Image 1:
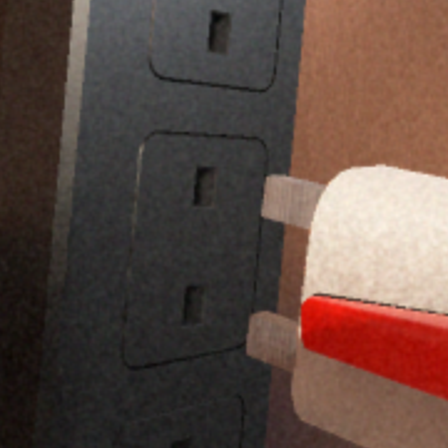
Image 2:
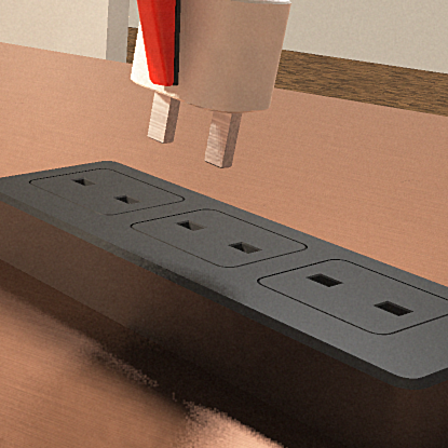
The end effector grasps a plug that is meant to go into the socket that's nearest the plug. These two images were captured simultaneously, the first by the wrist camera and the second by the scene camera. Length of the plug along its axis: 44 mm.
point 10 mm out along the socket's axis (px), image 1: (239, 255)
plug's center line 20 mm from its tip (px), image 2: (201, 79)
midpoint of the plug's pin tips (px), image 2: (188, 152)
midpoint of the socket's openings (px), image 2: (217, 236)

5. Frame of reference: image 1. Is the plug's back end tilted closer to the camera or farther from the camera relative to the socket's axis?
farther

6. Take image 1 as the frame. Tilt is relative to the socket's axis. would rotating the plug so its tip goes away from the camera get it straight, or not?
yes
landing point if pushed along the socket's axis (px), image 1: (153, 238)
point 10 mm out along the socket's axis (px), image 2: (220, 202)
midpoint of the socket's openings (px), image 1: (200, 246)
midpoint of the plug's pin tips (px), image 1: (261, 263)
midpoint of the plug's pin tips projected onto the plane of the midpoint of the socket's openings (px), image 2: (181, 241)

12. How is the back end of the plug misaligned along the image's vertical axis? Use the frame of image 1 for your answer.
Tilted down

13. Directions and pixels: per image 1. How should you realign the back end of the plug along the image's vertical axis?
Tilt it up

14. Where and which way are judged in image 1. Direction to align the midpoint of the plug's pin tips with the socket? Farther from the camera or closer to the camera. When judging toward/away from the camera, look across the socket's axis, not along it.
farther

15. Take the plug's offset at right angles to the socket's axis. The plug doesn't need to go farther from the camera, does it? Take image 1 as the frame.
Yes, it does.
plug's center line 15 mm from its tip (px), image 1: (341, 288)
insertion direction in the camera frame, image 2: [-0.04, 0.94, 0.34]
